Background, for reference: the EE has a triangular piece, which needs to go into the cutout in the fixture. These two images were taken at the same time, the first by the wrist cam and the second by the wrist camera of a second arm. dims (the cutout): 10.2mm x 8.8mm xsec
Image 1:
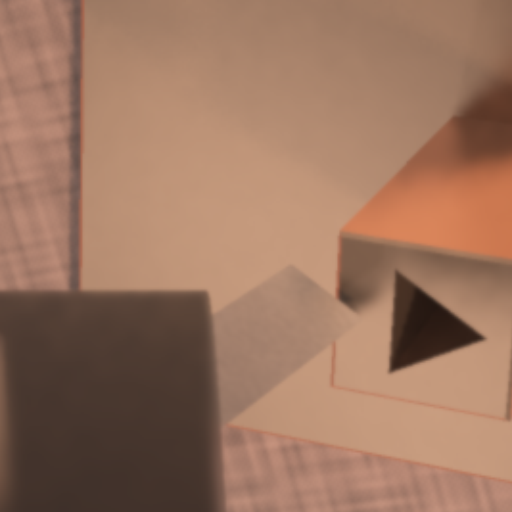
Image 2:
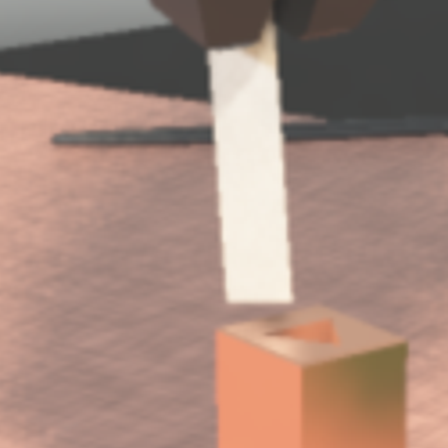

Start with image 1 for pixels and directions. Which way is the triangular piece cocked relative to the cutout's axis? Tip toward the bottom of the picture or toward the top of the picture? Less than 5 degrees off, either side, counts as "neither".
neither

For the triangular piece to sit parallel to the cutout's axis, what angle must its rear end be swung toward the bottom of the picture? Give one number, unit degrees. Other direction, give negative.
2

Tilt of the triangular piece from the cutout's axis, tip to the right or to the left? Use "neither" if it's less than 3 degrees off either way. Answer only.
Right

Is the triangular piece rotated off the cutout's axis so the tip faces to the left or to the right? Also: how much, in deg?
7 degrees right

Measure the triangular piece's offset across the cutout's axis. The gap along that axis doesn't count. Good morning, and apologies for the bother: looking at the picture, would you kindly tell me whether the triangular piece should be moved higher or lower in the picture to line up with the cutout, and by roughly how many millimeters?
Lower, by 1 mm

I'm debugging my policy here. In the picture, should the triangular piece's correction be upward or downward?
Downward

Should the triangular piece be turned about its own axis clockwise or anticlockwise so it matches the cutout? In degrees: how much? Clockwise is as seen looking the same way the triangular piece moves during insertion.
4 degrees clockwise

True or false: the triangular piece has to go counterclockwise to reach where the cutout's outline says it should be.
False.

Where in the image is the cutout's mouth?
(423, 327)

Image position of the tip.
(315, 311)

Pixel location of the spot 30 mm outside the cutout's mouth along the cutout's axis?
(313, 475)

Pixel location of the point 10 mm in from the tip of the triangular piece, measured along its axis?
(263, 348)

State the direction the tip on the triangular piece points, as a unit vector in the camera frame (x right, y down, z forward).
[0.43, -0.24, 0.87]

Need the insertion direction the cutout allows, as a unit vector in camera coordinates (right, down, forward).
[0.32, -0.28, 0.90]

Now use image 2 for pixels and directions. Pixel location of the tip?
(266, 298)

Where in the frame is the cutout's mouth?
(310, 332)

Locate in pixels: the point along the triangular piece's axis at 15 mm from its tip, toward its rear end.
(257, 174)

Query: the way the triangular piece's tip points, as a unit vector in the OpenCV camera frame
[0.08, 0.98, 0.18]

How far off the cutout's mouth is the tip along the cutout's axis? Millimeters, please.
2 mm

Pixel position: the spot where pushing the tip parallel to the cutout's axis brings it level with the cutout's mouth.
(266, 312)

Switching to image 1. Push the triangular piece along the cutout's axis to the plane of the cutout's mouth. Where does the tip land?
(321, 304)

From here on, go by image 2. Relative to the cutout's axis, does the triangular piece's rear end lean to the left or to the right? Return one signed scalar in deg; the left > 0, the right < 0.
3
